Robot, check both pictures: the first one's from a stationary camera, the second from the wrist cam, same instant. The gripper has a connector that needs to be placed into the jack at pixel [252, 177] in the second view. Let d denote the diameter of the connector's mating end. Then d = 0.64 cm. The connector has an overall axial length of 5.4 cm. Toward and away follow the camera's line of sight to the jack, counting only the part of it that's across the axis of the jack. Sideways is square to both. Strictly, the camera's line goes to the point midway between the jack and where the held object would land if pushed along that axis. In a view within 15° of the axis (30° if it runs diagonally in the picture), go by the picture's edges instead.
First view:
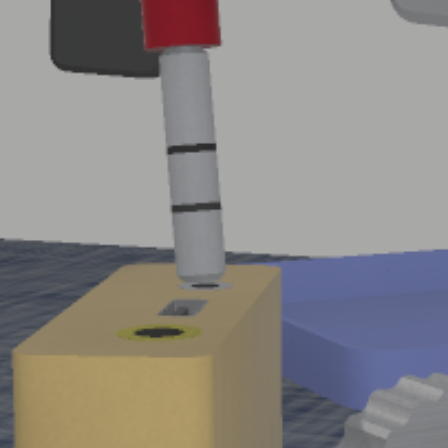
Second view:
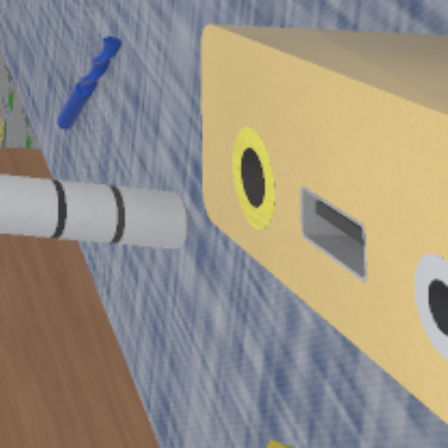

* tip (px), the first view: [202, 281]
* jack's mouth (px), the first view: [159, 332]
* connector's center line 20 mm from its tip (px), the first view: [189, 125]
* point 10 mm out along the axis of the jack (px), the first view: [157, 257]
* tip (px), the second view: [181, 220]
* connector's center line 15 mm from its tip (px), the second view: [67, 209]
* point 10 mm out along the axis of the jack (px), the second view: [173, 174]
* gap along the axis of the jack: 7.5 mm
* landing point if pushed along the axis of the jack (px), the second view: [240, 222]
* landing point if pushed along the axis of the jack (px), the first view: [202, 339]
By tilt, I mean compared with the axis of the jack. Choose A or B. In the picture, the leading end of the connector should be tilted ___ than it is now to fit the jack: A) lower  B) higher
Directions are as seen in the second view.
B
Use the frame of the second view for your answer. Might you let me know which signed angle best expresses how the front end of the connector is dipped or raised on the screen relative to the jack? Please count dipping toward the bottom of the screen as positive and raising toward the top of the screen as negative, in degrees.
+3°
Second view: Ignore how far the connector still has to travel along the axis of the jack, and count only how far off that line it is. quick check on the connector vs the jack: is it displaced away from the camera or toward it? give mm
away from the camera, 5.5 mm
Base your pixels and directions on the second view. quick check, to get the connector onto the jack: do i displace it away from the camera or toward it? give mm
toward the camera, 5.5 mm
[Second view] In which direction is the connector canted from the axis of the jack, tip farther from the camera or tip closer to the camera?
farther
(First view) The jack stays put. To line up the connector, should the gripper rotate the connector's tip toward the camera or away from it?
Rotate the tip 7° away from the camera.
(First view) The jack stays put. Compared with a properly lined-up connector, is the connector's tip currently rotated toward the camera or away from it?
The tip is rotated 7° toward the camera.
